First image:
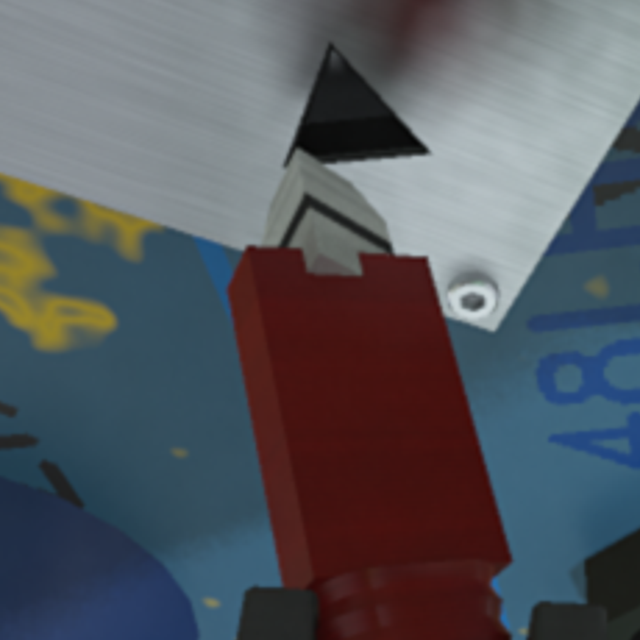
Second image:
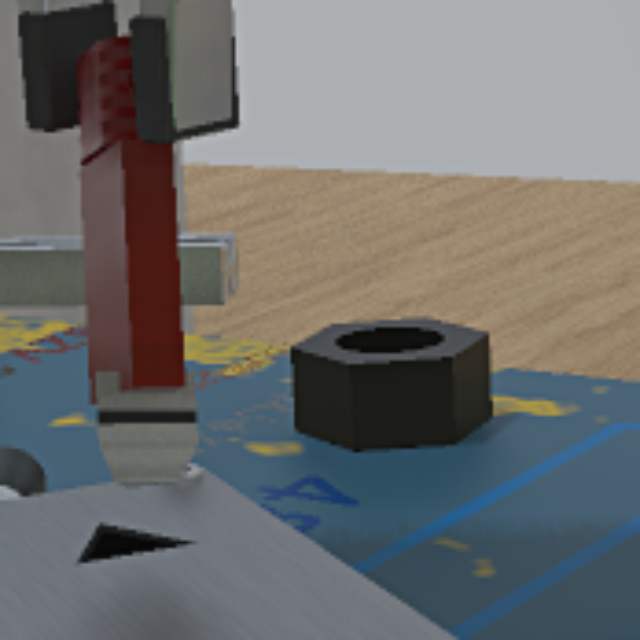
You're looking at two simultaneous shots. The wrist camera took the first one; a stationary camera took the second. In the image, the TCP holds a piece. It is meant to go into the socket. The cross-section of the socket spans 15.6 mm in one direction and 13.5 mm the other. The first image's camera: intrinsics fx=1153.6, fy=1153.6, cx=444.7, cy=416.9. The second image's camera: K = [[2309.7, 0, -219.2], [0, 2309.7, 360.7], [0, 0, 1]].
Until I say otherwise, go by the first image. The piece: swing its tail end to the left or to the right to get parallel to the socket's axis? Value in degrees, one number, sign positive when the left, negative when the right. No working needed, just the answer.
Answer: 18
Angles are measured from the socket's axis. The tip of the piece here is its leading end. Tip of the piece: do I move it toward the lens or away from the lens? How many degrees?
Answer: Away from the lens, 12°
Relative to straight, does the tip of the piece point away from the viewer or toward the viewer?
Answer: toward
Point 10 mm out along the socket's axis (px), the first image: (340, 177)
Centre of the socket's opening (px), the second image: (124, 543)
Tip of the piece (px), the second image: (141, 484)
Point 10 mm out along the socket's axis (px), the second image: (119, 476)
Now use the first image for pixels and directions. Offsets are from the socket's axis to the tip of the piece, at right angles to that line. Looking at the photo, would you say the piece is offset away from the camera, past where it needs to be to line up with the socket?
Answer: Yes
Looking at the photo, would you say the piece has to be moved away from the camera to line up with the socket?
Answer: No
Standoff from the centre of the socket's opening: 0.9 cm
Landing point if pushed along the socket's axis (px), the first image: (315, 127)
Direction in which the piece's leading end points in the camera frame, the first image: [-0.24, -0.88, 0.42]
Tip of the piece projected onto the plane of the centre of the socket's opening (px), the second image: (145, 547)
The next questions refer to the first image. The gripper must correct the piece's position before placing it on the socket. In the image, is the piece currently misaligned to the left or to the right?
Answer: To the left
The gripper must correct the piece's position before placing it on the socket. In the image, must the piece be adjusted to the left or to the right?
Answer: To the right
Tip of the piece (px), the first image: (306, 177)
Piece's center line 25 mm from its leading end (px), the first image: (352, 374)
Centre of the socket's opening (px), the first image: (348, 123)
